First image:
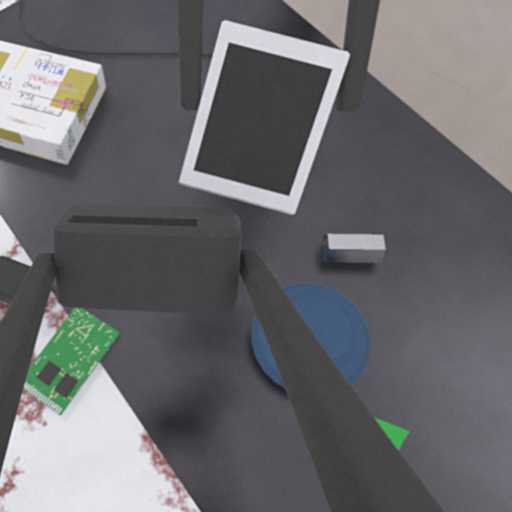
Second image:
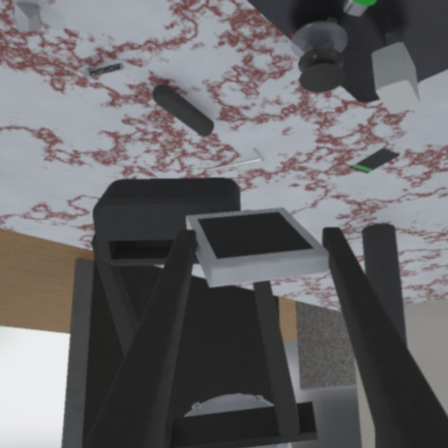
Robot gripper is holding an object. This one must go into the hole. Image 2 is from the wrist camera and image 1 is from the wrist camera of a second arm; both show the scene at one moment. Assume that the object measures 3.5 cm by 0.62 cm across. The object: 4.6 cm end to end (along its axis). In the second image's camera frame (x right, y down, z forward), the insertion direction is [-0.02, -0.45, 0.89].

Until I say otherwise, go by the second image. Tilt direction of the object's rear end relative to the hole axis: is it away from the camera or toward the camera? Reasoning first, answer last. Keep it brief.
Leading end at (235, 219)
30 mm back along its center line: (257, 250)
If it were straight, that would be at (233, 256)
The difference has a component of 9.7 px toward the camera
At about 2.98 px/mm, that's 9.7 / 2.98 = 3.3 mm
Its rear end leans asin(3.3 / 30) = 6° that way, so its leading end points away from the camera
Answer: toward
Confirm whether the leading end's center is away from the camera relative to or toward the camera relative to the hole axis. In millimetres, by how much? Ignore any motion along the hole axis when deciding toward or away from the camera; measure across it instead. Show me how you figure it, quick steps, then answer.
The second image: leading end at (235, 219), hole at (158, 249)
The first image: leading end at (235, 197), hole at (132, 220)
Let g be the gap along the axis, d the offset away from the second image's camera, and s the offset to the right in the second image
s ≈ 25.1 mm
In the second image it looks -18.8 mm out along the axis: 0.45 g + 0.88 d - 0.12 s = -18.8
In the first image it looks 6.5 mm out along the axis: 0.96 g - 0.25 d - 0.1 s = 6.5
Solving: g = 4.2 mm, d = -20.1 mm
Answer: toward, 20.1 mm
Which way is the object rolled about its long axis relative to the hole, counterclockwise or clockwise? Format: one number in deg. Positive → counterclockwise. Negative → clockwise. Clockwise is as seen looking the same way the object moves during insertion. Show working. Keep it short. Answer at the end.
Across its leading end, its midline runs from (188, 223) to (280, 215)
Matched to the hole, that would run from (188, 224) to (281, 214)
So it's rolled about 1° clockwise
Answer: -1
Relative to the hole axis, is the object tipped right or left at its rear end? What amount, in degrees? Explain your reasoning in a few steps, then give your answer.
Leading end at (235, 219)
30 mm back along its center line: (257, 250)
If it were straight, that would be at (233, 256)
The difference has a component of 21.4 px right
At about 3.27 px/mm, that's 21.4 / 3.27 = 6.5 mm
Its rear end leans asin(6.5 / 30) = 13° that way, so its leading end points left
Answer: right, 13°
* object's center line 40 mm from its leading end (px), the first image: (278, 58)
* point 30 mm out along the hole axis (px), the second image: (144, 289)
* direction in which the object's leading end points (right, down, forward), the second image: [-0.25, -0.39, 0.89]
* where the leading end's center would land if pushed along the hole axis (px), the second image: (235, 214)
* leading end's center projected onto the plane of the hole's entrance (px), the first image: (234, 211)
